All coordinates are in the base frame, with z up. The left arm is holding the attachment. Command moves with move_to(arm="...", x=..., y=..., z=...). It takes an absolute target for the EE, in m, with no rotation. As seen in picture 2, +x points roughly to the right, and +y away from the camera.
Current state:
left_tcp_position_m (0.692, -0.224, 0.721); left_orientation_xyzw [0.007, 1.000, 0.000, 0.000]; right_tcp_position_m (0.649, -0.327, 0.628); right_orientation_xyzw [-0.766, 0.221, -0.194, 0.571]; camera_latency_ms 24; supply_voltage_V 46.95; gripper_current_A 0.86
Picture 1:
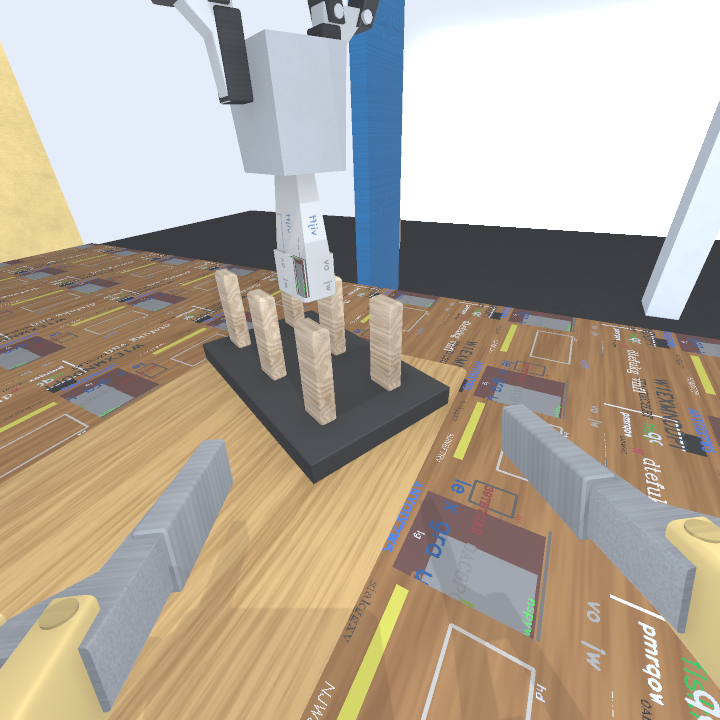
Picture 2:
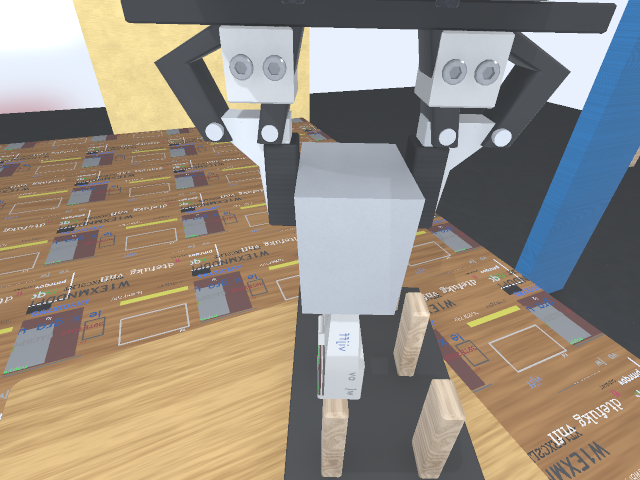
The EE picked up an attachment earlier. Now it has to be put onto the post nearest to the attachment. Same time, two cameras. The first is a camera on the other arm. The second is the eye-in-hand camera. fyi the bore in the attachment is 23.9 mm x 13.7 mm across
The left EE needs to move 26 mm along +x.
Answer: move_to(arm="left", x=0.718, y=-0.224, z=0.721)
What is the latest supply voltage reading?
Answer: 46.95 V
